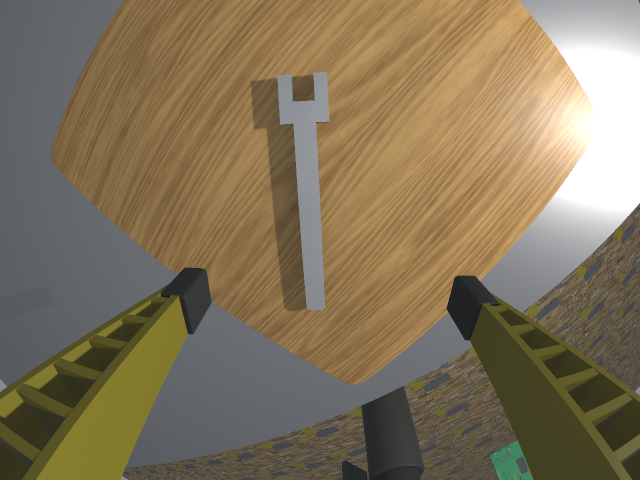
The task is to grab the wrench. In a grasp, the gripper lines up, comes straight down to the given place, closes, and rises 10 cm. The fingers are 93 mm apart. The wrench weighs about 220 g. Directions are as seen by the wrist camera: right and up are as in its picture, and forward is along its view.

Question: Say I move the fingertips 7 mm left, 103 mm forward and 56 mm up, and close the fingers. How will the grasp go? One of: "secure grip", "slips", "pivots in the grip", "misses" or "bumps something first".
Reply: secure grip

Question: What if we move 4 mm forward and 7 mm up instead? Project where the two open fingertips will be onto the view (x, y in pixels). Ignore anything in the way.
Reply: (212, 268) and (446, 274)

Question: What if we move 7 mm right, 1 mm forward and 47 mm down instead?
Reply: (235, 395) and (453, 395)

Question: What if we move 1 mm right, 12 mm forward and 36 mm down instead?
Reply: (227, 361) and (435, 365)

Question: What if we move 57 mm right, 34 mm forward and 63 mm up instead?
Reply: (349, 147) and (509, 164)
